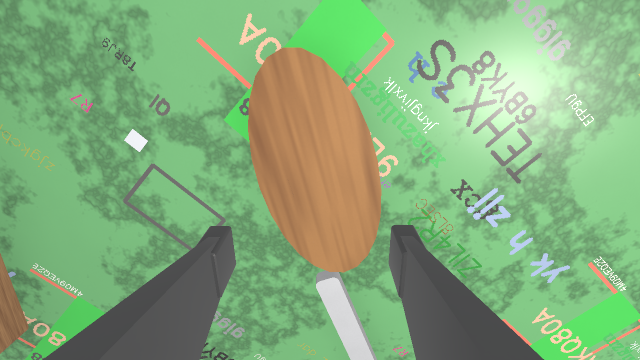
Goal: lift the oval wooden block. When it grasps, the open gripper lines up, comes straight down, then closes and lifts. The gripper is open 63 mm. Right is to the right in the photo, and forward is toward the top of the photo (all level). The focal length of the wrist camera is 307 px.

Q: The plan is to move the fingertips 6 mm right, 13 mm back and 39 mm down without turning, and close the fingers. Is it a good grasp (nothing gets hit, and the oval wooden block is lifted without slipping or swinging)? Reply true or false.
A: true
